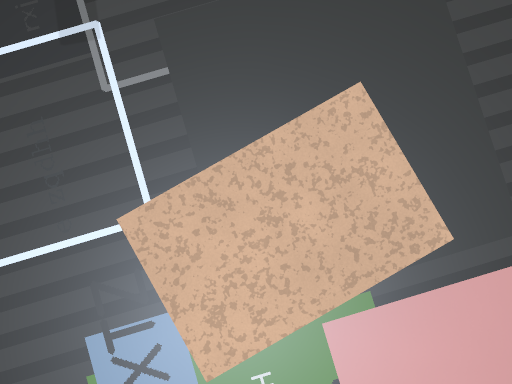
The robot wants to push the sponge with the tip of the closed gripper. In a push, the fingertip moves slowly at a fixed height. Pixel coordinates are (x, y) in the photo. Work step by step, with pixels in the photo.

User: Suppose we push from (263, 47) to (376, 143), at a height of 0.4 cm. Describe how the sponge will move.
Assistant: Center of mass: (283, 229)
Looking along the push, its line passes 5.3 cm left of the center of mass.
Pushing on the left turns it clockwise.
Answer: It slides, and turns clockwise by about 25° (seen from above).
